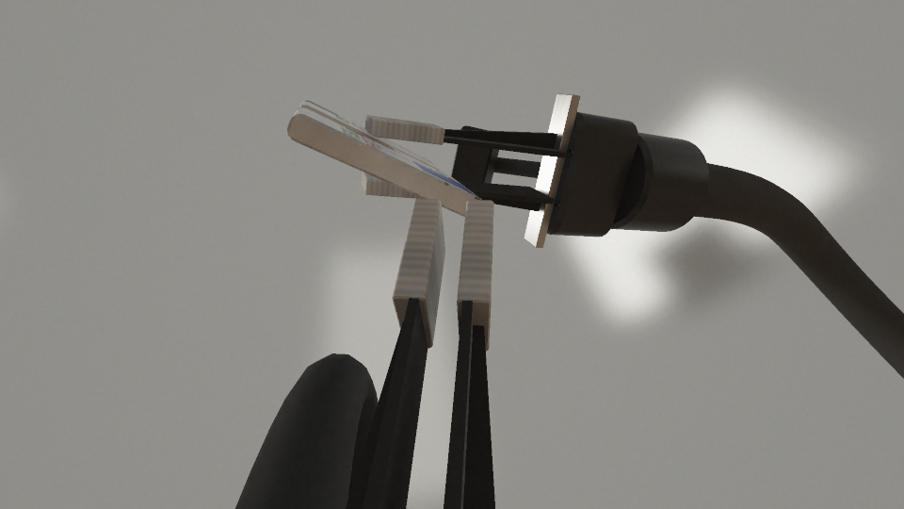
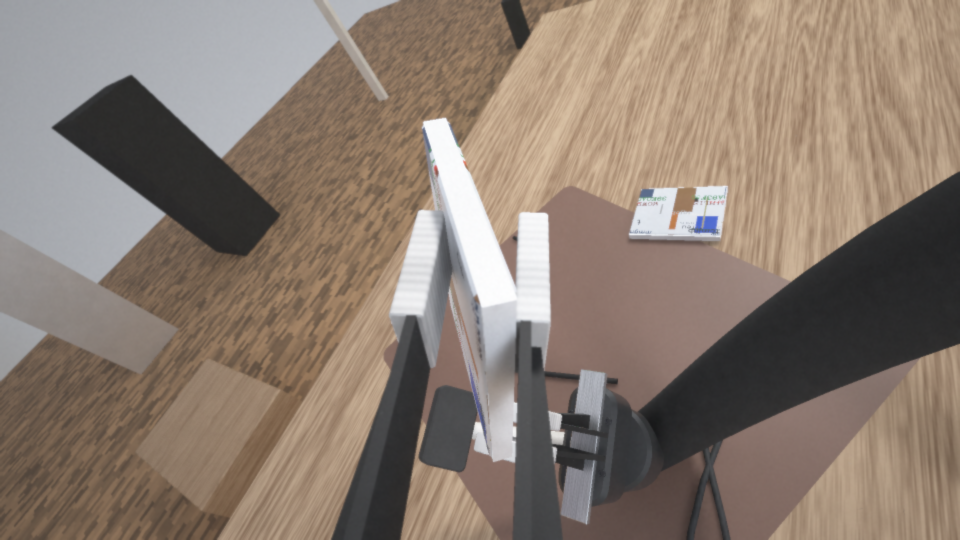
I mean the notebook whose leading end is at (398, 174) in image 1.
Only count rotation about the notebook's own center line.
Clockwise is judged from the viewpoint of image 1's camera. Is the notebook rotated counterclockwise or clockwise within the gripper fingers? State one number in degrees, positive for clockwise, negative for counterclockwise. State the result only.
19
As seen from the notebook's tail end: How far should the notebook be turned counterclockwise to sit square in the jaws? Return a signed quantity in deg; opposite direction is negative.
-19
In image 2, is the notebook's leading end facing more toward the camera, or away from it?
Away
